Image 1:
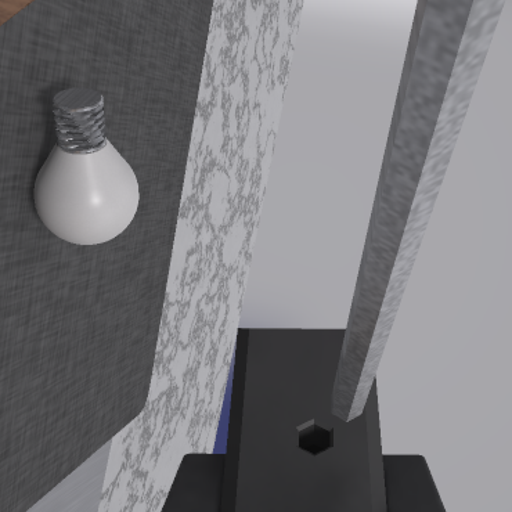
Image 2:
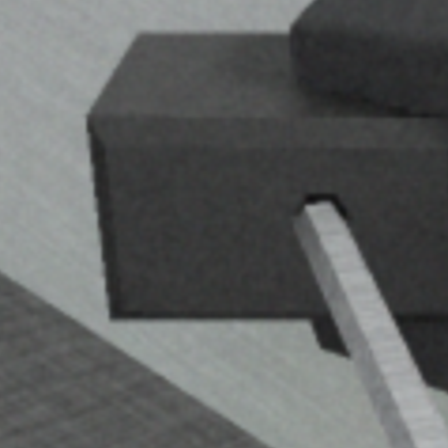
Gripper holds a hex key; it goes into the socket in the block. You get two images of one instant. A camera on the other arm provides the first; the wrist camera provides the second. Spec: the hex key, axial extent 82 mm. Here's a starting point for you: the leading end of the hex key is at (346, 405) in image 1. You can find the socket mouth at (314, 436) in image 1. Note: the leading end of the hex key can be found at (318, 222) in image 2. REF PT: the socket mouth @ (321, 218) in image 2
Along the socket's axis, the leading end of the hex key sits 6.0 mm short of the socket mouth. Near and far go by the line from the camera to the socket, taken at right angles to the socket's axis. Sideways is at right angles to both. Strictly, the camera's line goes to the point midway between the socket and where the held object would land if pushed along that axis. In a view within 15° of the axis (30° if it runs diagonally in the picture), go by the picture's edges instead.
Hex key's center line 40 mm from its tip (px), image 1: (422, 132)
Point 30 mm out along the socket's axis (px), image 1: (319, 182)
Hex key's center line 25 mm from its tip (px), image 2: (409, 418)
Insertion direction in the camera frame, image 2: [0.01, -0.41, 0.91]
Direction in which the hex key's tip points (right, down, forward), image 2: [-0.33, -0.35, 0.88]
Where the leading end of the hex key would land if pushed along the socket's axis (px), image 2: (333, 179)
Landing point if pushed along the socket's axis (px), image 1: (343, 445)

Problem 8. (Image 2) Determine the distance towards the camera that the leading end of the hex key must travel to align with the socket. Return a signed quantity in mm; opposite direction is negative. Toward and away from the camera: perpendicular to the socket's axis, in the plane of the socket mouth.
-2.9

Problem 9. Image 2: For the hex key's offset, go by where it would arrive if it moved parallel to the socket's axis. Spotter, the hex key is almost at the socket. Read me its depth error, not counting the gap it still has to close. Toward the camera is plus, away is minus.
+2.9 mm

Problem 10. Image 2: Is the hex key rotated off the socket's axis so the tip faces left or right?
Left

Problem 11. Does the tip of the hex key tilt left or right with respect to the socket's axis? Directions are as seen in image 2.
Left

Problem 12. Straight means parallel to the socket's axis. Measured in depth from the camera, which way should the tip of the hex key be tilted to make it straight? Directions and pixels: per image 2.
Toward the camera

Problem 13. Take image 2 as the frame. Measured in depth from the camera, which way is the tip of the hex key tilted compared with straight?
Away from the camera

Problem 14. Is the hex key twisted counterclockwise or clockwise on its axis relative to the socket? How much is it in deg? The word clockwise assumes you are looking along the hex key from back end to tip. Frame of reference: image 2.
0°
